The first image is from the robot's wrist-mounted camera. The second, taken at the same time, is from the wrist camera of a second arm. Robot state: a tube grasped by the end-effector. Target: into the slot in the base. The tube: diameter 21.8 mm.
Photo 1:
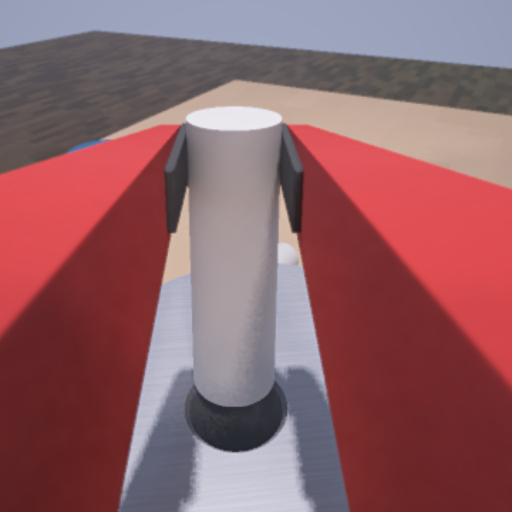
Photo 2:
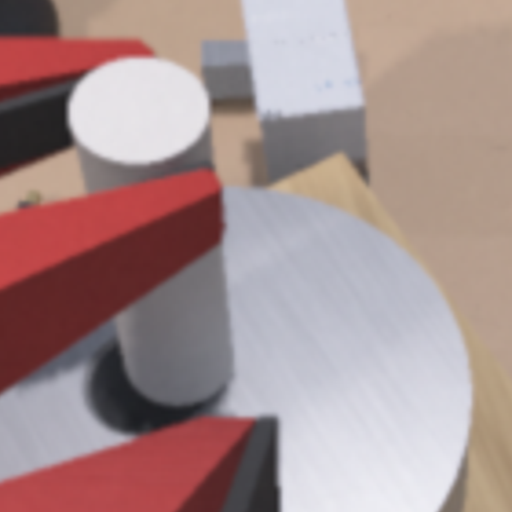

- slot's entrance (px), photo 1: (236, 405)
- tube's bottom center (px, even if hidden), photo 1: (234, 378)
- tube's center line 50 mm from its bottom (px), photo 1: (234, 209)
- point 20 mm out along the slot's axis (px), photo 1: (235, 344)
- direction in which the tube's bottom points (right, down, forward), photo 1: [0.00, 0.95, 0.30]
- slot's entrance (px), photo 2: (147, 380)
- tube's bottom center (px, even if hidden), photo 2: (180, 361)
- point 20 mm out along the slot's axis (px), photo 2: (128, 326)
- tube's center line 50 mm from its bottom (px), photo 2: (154, 203)
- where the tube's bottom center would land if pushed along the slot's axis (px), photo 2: (181, 365)
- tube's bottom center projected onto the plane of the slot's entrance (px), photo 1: (234, 381)
